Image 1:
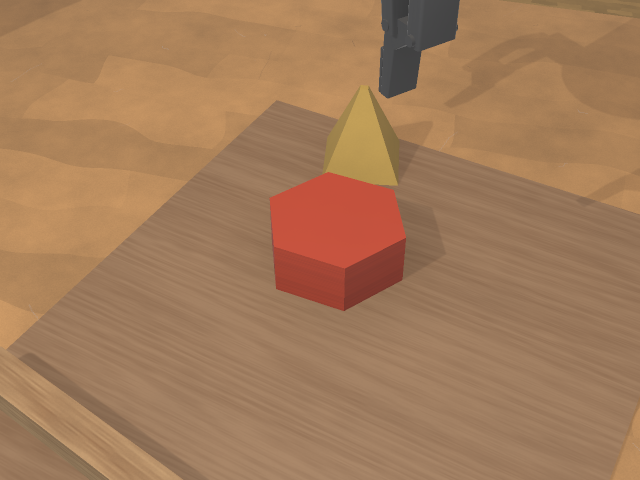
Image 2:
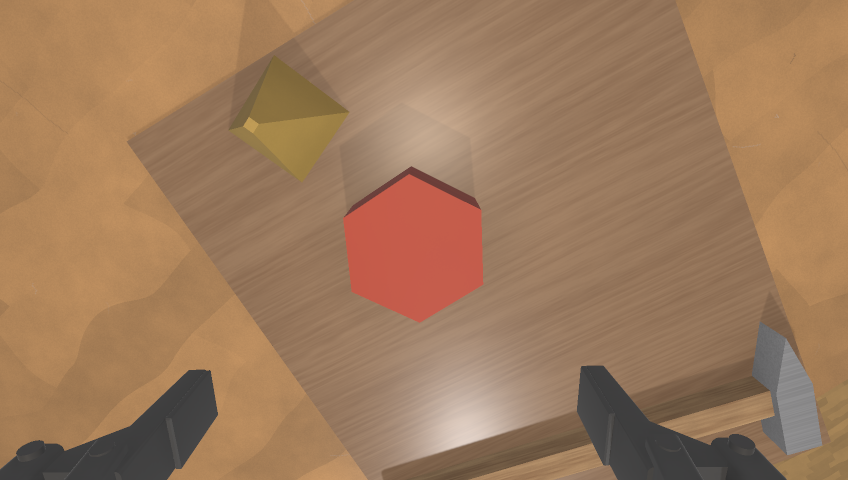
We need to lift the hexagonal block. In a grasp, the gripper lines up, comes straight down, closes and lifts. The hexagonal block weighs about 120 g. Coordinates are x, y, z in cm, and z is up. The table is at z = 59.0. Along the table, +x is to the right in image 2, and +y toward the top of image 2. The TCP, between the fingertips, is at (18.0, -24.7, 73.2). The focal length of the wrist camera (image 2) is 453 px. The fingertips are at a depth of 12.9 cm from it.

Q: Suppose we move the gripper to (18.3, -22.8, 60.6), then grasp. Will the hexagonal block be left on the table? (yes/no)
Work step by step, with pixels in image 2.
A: Open fingertips: (319, 222) and (512, 219)
Their height above the table: 1.6 cm
Way in: clear.
The fingers overlap it by 1.5 cm from their tips.
Width at the pads: 6.9 cm
Once gripped, the pads press on it head-on.
Weight: about 120 g
Center of mass: (415, 243), 1.3 cm horizontally from the middle of where it's gripped
The pads can hold that.
Answer: no
